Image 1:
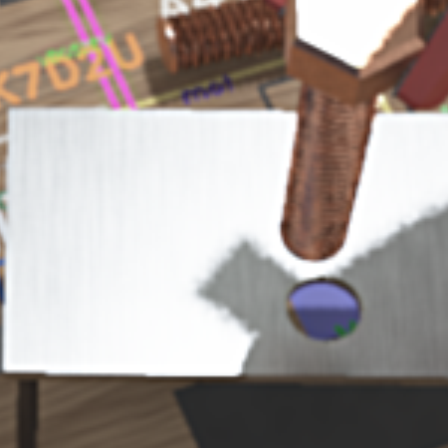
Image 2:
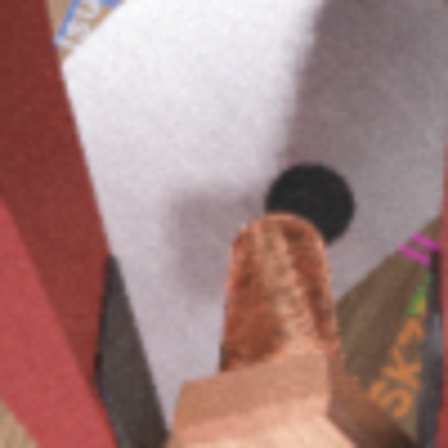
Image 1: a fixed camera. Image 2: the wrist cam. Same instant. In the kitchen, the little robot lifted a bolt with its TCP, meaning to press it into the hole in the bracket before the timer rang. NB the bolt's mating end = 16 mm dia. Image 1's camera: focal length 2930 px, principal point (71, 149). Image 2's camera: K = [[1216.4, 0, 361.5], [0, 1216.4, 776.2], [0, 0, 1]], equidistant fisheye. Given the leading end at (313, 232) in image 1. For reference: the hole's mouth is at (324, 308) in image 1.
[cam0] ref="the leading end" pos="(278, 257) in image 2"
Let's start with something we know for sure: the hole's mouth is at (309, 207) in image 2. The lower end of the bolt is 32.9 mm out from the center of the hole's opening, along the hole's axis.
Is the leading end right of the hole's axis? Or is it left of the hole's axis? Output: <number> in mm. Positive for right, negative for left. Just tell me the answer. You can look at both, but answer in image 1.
-5.3

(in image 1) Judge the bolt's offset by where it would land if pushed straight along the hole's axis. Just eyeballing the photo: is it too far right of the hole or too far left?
It's too far left.

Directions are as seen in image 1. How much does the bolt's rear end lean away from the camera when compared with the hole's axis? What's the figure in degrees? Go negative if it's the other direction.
-6

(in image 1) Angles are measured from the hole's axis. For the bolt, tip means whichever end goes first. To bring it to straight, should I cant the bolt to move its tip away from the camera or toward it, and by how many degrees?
Tip toward the camera, 6°

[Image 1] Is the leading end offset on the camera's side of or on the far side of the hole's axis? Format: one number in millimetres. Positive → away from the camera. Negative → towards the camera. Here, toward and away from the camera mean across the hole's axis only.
-1.4

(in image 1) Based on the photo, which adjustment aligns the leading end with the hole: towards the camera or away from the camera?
Away
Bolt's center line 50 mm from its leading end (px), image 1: (334, 126)
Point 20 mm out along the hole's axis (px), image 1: (332, 262)
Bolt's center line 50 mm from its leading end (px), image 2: (280, 358)
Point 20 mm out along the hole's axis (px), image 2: (304, 222)
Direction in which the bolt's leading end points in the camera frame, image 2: [-0.07, -0.64, 0.77]
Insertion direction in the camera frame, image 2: [0.00, -0.57, 0.82]
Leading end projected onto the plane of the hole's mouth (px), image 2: (289, 227)
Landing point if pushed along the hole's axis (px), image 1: (299, 309)
